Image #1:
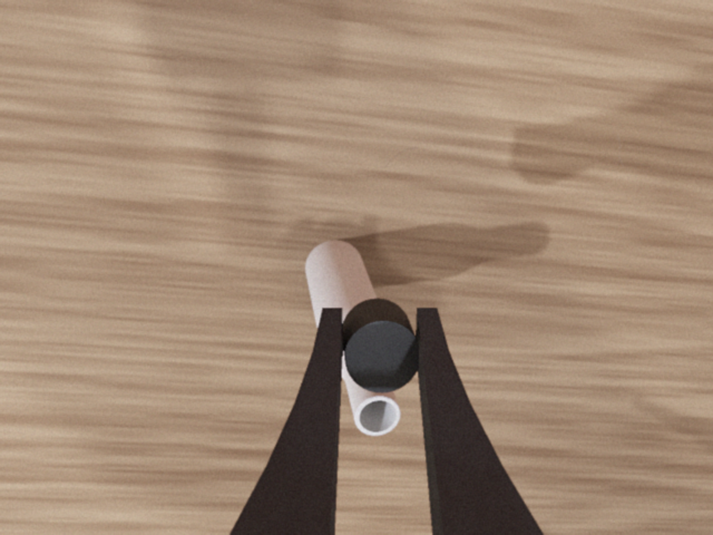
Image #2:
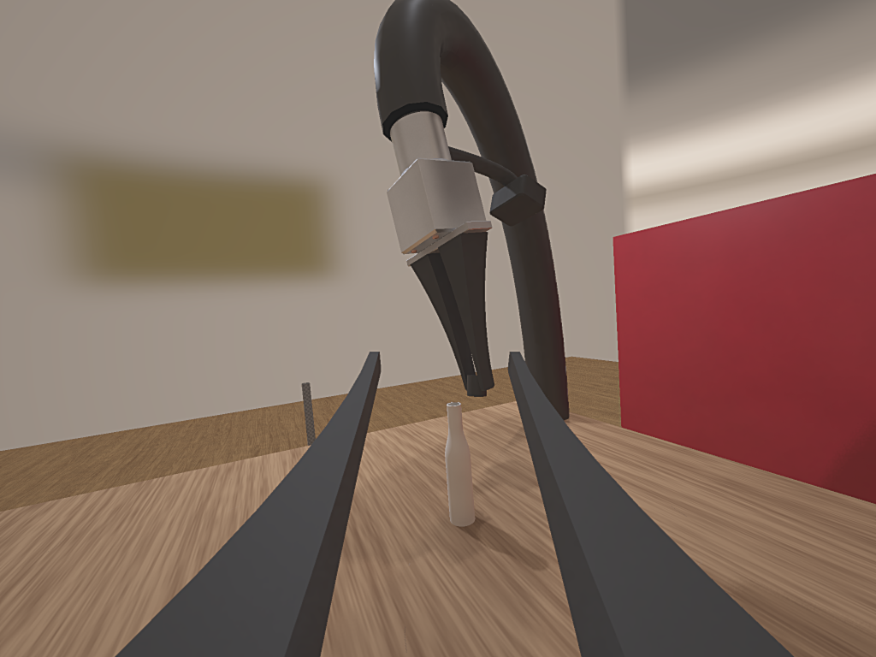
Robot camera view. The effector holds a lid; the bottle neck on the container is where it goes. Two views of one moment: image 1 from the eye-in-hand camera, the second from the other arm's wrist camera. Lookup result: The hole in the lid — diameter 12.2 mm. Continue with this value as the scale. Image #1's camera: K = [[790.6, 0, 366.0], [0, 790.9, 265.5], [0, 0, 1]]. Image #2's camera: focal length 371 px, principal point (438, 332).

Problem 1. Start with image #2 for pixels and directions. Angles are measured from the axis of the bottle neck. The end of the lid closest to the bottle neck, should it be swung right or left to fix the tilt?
It should be swung right.
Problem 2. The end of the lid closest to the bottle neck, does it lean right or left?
It leans left.
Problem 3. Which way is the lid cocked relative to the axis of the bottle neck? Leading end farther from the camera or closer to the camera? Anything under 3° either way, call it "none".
Closer
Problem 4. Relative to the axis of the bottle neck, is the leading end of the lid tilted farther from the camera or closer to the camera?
Closer
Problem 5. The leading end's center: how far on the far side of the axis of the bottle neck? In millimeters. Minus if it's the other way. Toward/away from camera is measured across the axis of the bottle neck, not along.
15
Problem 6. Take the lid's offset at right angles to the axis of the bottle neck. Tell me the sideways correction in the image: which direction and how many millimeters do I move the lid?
Left, 19 mm
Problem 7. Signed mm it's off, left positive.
-19 mm
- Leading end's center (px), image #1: (376, 331)
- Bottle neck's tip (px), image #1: (377, 416)
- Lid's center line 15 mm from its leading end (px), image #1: (381, 354)
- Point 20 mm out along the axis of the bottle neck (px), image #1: (392, 467)
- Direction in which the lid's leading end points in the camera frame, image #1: [-0.07, -0.24, 0.97]
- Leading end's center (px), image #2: (476, 396)
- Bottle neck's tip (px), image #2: (453, 404)
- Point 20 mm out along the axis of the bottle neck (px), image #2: (451, 378)
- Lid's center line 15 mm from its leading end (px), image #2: (477, 377)
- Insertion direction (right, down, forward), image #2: [0.08, 0.99, 0.07]
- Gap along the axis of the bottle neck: 2 mm
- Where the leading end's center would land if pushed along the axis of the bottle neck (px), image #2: (477, 397)
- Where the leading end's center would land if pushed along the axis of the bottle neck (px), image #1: (375, 328)
